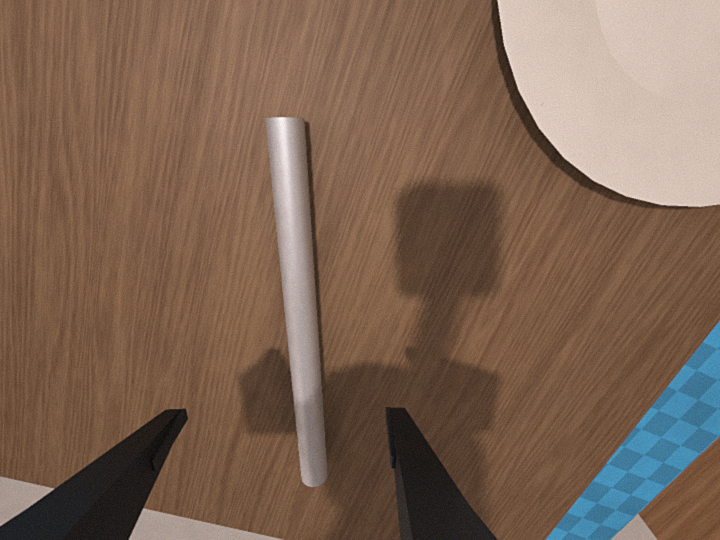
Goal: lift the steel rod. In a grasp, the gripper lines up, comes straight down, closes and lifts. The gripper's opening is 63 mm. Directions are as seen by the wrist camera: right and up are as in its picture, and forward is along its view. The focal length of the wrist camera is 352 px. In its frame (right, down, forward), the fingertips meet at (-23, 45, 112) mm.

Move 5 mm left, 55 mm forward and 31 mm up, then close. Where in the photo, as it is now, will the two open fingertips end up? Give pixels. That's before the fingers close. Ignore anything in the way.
(234, 301) and (367, 300)

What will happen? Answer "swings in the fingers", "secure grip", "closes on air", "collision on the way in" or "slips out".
closes on air
